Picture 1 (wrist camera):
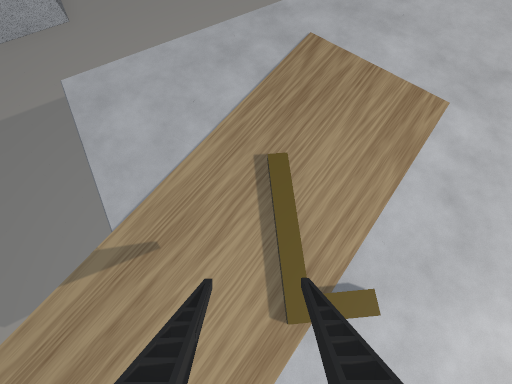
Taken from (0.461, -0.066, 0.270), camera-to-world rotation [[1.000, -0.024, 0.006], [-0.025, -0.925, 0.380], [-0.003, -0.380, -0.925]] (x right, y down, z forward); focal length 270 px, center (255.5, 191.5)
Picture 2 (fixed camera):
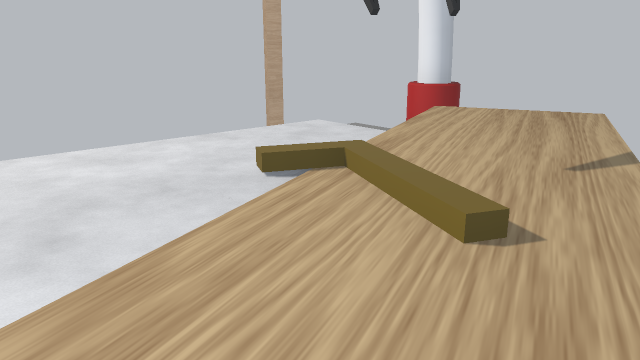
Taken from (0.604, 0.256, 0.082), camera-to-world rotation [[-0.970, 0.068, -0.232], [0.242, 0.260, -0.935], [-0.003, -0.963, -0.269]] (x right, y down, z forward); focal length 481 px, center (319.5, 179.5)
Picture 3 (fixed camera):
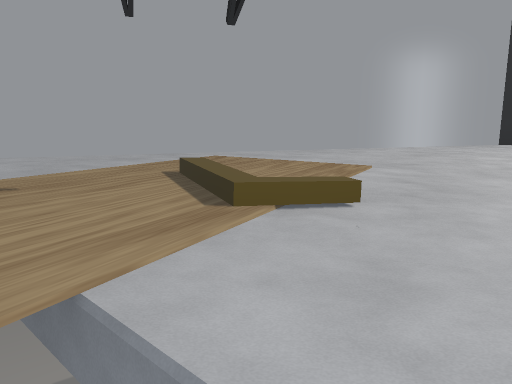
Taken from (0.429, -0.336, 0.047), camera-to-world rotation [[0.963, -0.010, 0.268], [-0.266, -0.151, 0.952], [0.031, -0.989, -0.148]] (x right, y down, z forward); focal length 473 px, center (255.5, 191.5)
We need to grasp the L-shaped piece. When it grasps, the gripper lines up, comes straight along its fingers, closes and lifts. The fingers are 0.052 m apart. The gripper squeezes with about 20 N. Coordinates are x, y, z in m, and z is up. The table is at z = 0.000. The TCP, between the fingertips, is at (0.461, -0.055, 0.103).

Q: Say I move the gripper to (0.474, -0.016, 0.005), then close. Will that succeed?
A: No

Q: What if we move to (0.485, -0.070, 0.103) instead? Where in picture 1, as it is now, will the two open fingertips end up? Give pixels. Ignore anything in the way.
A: (252, 308) and (344, 307)
